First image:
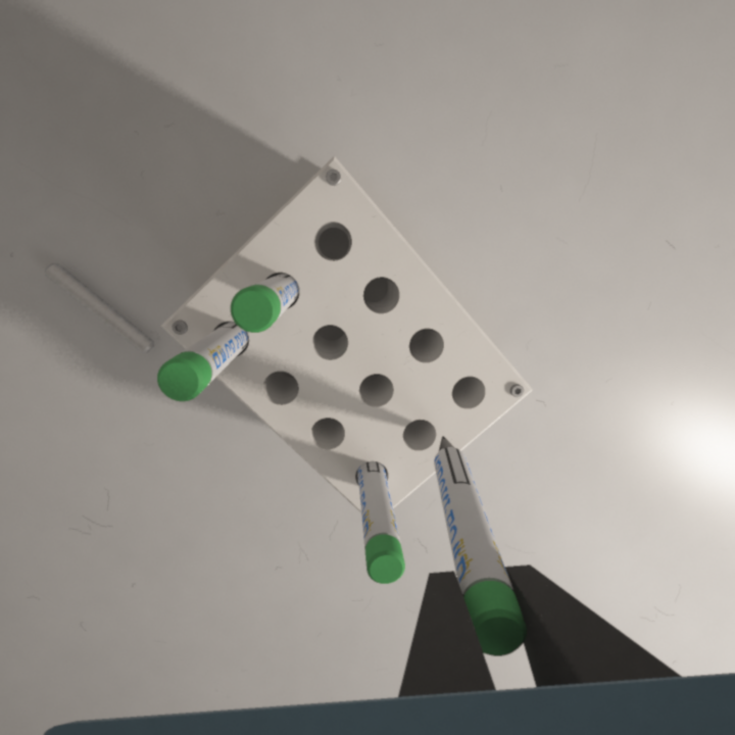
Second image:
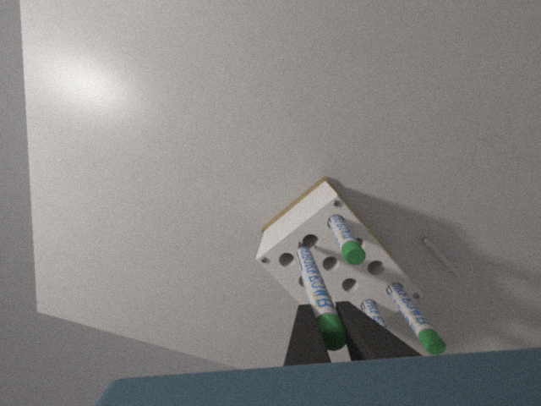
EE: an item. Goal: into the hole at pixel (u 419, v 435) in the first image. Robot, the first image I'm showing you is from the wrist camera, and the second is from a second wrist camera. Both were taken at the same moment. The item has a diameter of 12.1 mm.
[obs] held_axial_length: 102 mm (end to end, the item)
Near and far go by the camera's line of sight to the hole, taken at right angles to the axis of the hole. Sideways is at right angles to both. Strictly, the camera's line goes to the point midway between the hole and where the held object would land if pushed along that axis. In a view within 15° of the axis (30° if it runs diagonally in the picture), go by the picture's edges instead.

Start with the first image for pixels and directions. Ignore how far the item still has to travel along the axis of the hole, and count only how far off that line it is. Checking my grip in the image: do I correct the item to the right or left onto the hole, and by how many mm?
Left, 9 mm
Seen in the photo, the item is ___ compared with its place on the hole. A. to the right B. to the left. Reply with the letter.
A
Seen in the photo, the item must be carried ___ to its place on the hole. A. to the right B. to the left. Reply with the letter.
B
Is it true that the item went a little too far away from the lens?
Yes
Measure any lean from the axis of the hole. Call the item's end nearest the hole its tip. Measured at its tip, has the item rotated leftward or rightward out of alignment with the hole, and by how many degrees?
Rightward, 6°
